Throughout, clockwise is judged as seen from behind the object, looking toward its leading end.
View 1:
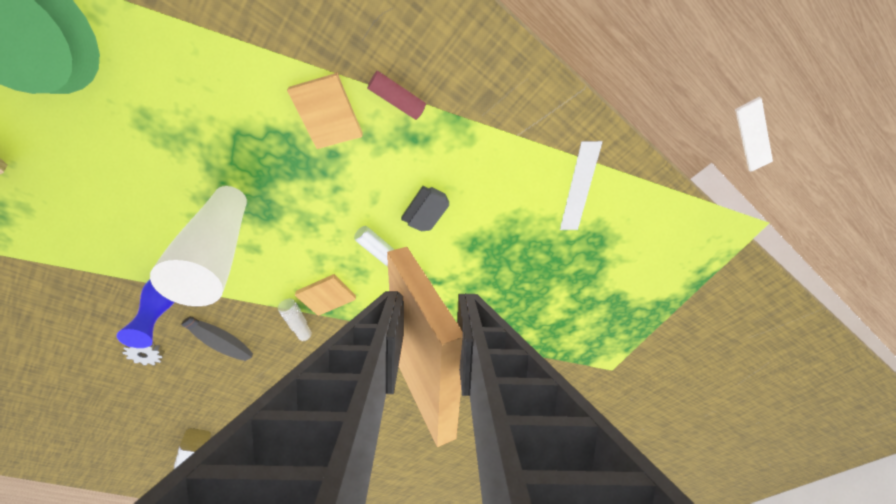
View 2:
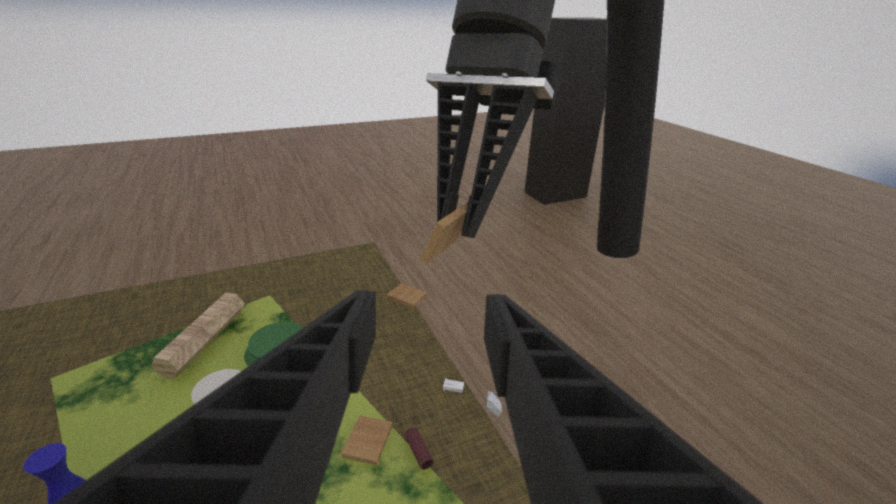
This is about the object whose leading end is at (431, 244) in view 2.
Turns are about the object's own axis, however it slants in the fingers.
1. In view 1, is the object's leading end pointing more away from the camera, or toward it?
away
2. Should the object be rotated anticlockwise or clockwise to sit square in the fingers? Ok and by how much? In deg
clockwise, 25.6 degrees
